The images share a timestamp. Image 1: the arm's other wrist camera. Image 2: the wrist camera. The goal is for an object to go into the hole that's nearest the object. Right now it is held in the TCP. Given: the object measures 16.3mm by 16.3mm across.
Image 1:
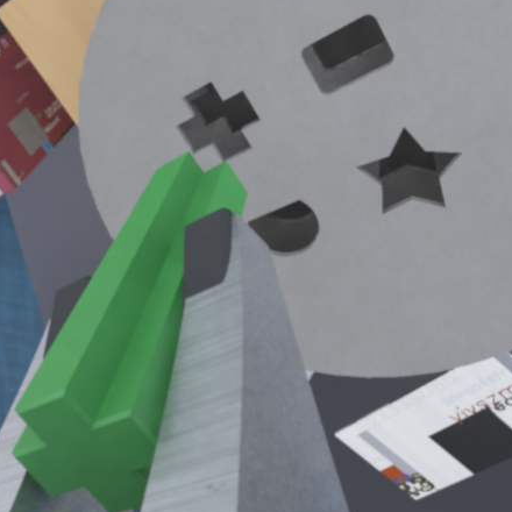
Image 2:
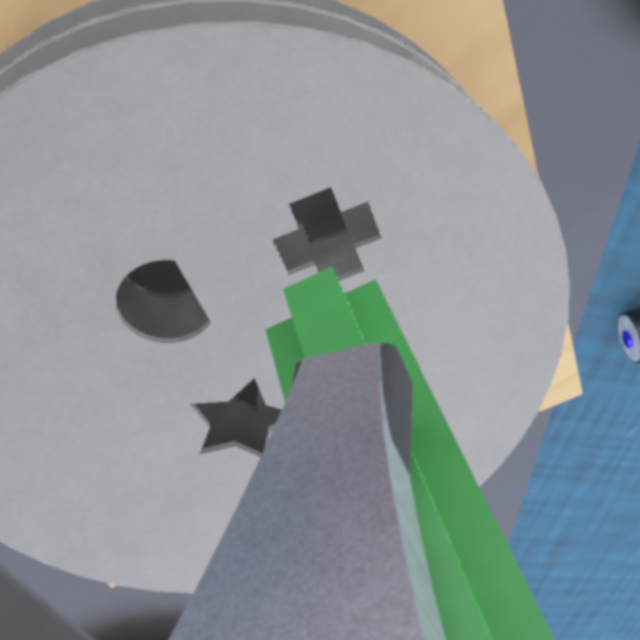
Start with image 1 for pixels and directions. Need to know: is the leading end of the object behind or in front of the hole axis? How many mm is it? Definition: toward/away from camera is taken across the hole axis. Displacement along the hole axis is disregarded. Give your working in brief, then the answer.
Image 1: leading end at [198, 195], hole at [217, 123]
Image 2: leading end at [329, 321], hole at [327, 238]
Let g be the gap along the axis, d the offset away from image 1's camera, and s the offset to the right in image 1
s ≈ 2.2 mm
In image 1 it looks 13.0 mm out along the axis: 0.42 g + 0.91 d - 0.02 s = 13.0
In image 2 it looks 10.5 mm out along the axis: 0.49 g - 0.68 d + 0.55 s = 10.5
Solving: g = 23.7 mm, d = 3.4 mm
Answer: Behind, 3.4 mm

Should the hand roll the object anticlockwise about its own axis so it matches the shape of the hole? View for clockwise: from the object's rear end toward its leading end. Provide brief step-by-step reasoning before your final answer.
Across its leading end, its midline runs from [174, 161] to [222, 229]
Matched to the hole, that would run from [175, 160] to [221, 229]
So it's rolled about 2° anticlockwise
Answer: No

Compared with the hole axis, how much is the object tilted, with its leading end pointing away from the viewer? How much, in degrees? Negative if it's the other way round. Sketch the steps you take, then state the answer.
Leading end at [198, 195]
50 mm back along its center line: [112, 401]
If it were straight, that would be at [109, 413]
The difference has a component of 11.6 px toward the viewer
At about 5.9 px/mm, that's 11.6 / 5.9 = 2.0 mm
Its rear end leans asin(2.0 / 50) = 2° that way, so its leading end points away from the viewer
Answer: +2

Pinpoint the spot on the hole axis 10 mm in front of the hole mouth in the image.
[208, 143]

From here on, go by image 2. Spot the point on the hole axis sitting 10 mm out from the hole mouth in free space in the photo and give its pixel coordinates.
[339, 269]

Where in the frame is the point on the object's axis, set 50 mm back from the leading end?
[446, 626]

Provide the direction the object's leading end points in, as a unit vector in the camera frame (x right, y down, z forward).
[-0.30, -0.59, 0.75]

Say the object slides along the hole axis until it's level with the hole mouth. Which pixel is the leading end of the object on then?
[303, 240]

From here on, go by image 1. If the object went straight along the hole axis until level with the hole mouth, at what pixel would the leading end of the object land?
[221, 140]

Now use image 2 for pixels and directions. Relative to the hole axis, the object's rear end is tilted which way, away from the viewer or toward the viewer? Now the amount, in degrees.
Away, 1°

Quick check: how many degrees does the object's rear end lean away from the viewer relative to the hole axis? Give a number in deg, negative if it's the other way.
+1
